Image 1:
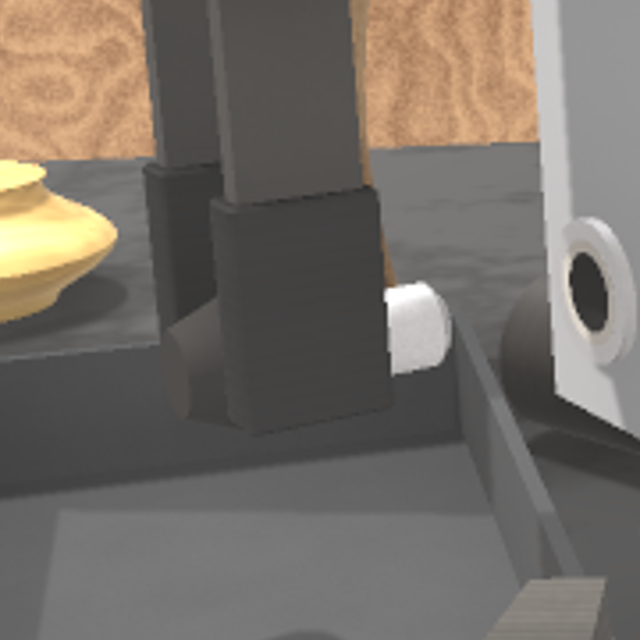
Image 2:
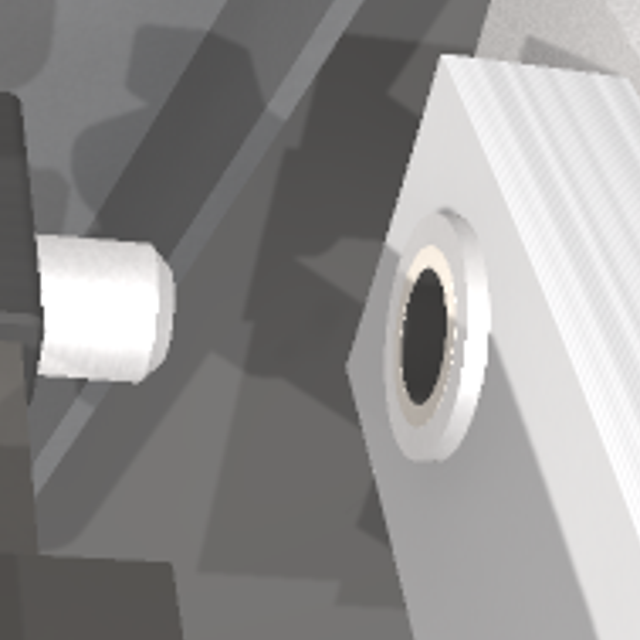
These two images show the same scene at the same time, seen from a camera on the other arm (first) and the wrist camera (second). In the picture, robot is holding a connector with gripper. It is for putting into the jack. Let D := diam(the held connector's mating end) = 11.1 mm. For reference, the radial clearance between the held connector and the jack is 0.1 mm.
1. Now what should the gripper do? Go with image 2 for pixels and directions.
It's lined up and straight, so slide it straight in.
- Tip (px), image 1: (439, 321)
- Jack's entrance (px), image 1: (589, 292)
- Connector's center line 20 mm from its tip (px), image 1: (292, 351)
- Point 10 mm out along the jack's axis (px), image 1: (523, 305)
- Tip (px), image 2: (163, 314)
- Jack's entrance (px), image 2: (423, 336)
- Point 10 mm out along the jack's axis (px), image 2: (309, 326)
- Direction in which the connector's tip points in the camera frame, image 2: [1.00, 0.08, 0.03]
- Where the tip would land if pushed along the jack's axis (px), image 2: (424, 336)
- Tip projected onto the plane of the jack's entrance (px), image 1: (588, 291)
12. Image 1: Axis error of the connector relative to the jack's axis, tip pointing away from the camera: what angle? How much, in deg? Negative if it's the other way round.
0
